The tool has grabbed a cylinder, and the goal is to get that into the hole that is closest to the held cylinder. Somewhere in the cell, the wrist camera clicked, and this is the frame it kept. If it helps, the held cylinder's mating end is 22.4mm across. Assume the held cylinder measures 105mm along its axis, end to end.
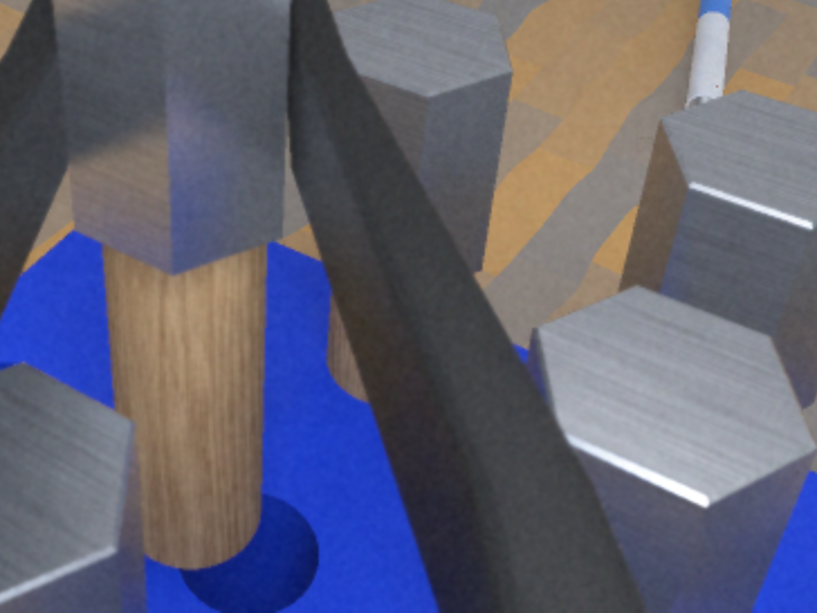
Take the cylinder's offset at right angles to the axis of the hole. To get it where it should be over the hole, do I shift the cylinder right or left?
right

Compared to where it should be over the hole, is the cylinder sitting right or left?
left

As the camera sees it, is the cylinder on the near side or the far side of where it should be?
the far side

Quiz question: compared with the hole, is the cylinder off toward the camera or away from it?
Away from it
